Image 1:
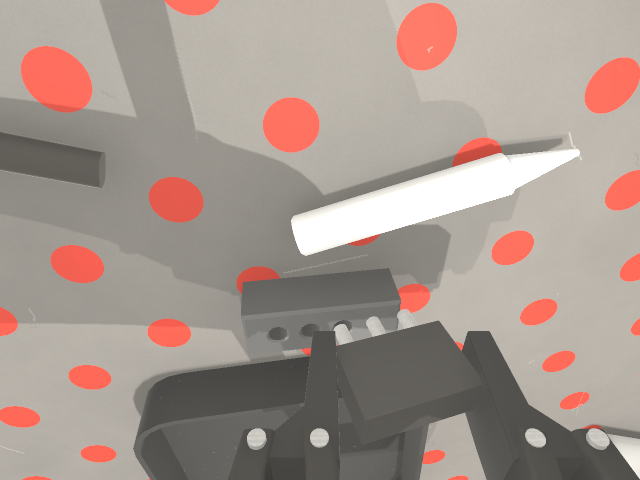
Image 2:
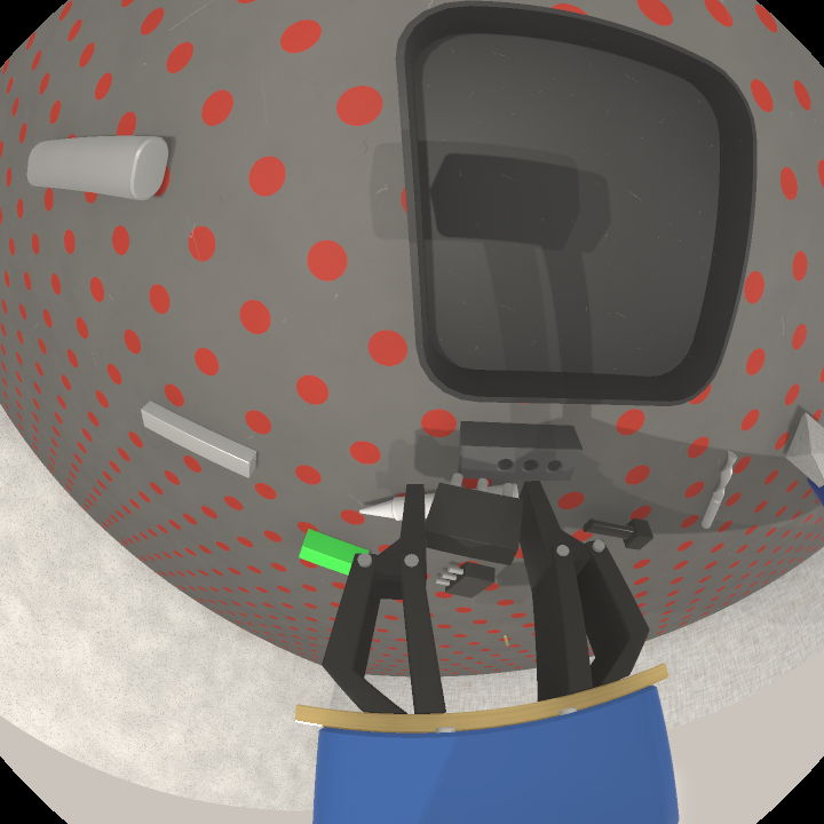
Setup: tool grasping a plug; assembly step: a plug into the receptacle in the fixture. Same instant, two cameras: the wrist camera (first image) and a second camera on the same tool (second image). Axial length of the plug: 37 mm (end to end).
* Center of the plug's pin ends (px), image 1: (372, 321)
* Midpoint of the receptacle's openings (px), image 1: (310, 331)
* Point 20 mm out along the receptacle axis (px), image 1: (316, 378)
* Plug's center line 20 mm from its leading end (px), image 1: (397, 366)
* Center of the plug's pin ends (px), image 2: (483, 481)
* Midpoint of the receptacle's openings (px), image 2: (530, 466)
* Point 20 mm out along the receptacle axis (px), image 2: (536, 499)
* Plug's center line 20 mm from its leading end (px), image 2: (476, 515)
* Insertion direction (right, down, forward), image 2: [0.11, -0.58, 0.81]
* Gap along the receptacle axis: 4 mm
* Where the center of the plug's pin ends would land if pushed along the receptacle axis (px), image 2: (482, 475)
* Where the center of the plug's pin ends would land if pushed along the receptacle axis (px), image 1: (369, 312)
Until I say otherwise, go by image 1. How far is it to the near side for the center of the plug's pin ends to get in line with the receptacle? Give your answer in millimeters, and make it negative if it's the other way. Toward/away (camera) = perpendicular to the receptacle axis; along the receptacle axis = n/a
-4
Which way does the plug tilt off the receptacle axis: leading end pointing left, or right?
Left
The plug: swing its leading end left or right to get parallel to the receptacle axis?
Right
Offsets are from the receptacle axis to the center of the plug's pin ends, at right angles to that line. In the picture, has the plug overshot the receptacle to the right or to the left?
It has overshot to the right.
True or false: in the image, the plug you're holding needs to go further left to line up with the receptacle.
True
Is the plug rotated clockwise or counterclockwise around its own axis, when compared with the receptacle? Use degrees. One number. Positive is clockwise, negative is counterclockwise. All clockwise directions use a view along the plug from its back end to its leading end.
2
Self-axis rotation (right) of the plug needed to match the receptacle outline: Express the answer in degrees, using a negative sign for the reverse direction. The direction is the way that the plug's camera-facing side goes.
-2
